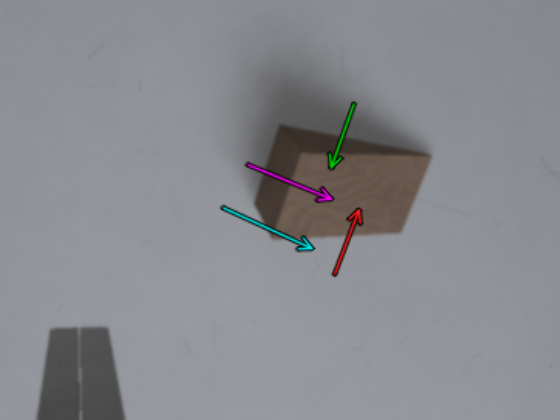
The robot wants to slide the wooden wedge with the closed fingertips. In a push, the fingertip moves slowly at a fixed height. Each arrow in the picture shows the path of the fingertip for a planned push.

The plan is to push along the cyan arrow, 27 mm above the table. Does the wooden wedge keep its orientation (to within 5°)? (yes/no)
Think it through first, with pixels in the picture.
The push goes from (223, 207) to (311, 248).
In the picture, it goes mostly right.
The center of mass is at (328, 185). Projected to the push's height, it's at (338, 199).
The push's line passes below the center of mass.
Pushing right, below the center of mass, turns it counterclockwise.
Answer: no
